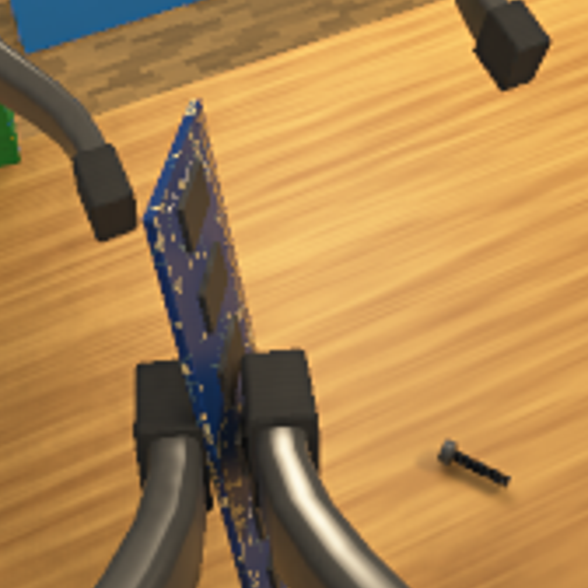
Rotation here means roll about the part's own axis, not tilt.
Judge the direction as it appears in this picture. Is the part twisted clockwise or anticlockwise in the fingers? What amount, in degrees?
7° anticlockwise

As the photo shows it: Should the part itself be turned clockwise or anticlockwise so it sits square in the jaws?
clockwise

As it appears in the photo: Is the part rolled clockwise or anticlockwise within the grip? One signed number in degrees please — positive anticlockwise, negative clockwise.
+7
